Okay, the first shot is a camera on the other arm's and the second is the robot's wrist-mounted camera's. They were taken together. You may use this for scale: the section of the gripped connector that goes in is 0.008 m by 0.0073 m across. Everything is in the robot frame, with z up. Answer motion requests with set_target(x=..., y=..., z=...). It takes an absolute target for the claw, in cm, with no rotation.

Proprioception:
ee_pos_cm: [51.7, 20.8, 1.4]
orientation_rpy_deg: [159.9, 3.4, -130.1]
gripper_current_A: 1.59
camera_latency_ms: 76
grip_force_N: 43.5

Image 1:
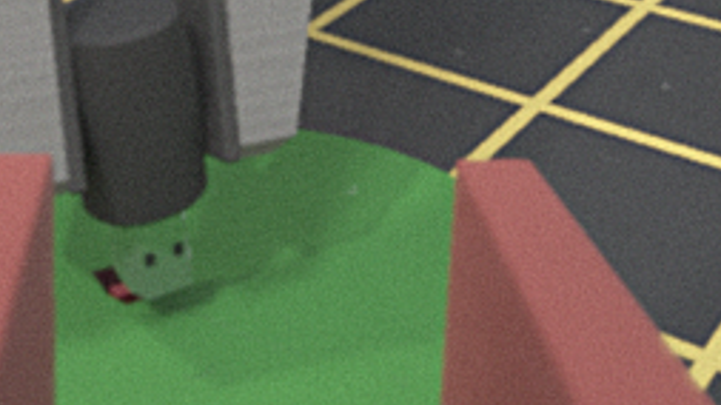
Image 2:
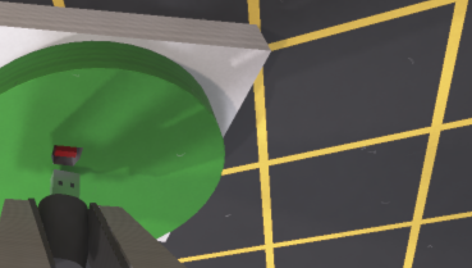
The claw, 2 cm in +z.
set_target(x=51.7, y=20.8, z=3.4)
